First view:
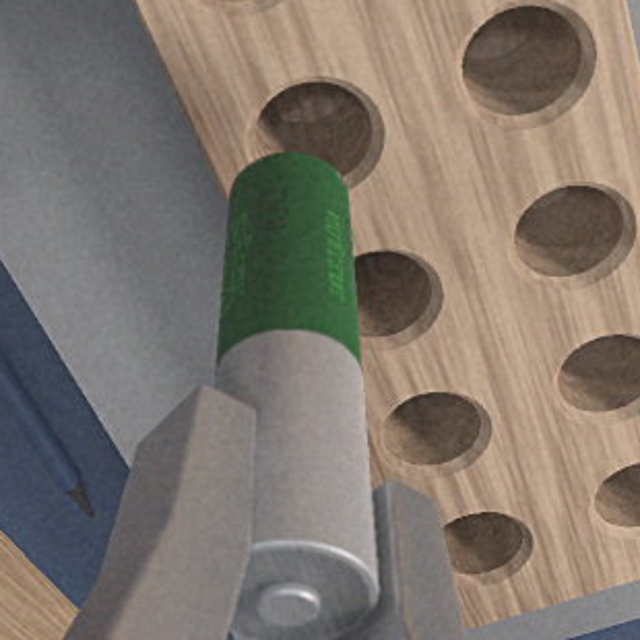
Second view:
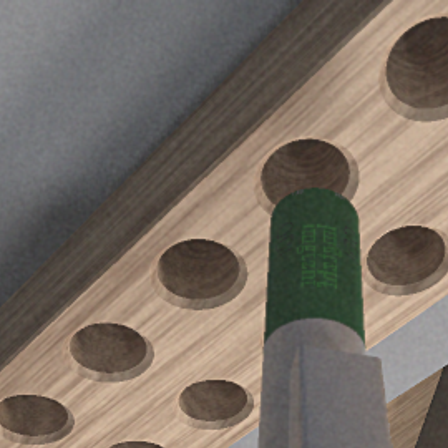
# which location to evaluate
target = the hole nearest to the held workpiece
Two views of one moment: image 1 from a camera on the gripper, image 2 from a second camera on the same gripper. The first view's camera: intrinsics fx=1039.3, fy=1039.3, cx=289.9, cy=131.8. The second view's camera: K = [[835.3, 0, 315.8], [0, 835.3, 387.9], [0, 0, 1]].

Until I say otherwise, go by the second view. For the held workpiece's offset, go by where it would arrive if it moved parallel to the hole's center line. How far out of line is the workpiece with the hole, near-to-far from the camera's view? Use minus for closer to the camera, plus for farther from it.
-6.1 mm
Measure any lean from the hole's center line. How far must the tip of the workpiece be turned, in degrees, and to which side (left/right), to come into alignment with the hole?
7.0 degrees, left
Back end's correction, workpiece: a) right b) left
a
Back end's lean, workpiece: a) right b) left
b
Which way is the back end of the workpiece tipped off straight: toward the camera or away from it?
The back end is tipped toward the camera.
